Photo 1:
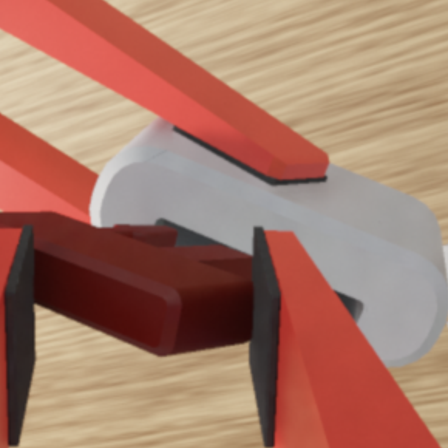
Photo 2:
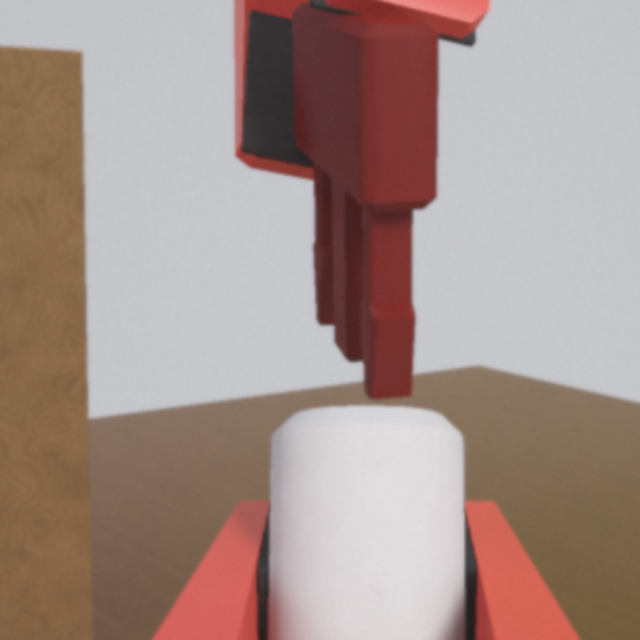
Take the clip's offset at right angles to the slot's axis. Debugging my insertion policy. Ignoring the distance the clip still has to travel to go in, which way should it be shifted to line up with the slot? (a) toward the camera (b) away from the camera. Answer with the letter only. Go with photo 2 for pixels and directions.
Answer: b
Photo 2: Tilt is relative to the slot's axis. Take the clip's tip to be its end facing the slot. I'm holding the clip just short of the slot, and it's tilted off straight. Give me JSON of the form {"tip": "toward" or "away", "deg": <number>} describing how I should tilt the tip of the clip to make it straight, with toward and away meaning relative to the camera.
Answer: {"tip": "toward", "deg": 31}
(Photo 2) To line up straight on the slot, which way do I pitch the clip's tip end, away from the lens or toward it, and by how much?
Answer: Toward the lens, 31°
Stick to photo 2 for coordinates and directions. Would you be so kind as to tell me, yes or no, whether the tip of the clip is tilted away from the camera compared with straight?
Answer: Yes
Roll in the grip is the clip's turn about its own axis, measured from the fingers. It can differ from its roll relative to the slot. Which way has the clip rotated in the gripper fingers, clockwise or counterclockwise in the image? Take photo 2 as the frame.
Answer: Clockwise
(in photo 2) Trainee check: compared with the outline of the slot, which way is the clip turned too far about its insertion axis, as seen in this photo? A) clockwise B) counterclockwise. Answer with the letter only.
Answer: B
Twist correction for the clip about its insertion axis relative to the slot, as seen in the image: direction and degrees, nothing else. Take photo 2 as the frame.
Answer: clockwise 13°
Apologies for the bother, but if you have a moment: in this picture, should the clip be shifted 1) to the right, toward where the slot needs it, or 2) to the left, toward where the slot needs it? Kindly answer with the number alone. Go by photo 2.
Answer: 1
